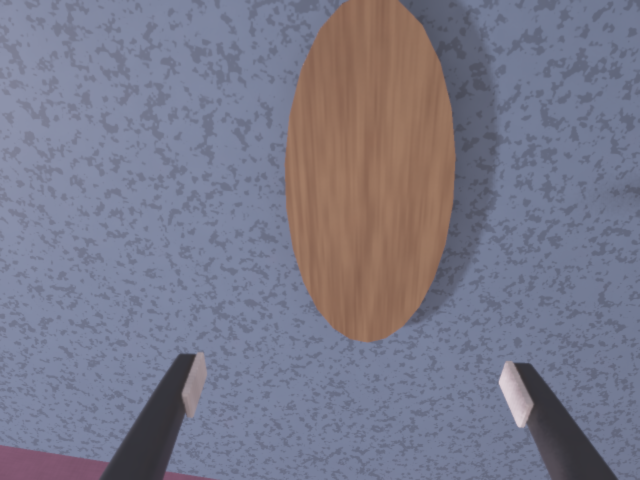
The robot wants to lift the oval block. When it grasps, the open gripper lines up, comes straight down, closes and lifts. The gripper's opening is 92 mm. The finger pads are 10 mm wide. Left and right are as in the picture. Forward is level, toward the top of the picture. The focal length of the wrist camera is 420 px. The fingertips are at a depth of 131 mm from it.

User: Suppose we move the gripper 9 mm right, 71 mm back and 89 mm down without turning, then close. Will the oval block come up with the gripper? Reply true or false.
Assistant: false

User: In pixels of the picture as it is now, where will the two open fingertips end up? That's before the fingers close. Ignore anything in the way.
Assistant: (277, 335) and (437, 340)

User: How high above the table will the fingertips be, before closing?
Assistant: 6 mm

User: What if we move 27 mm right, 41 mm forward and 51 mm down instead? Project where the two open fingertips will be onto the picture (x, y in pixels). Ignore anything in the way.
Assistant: (300, 177) and (551, 183)
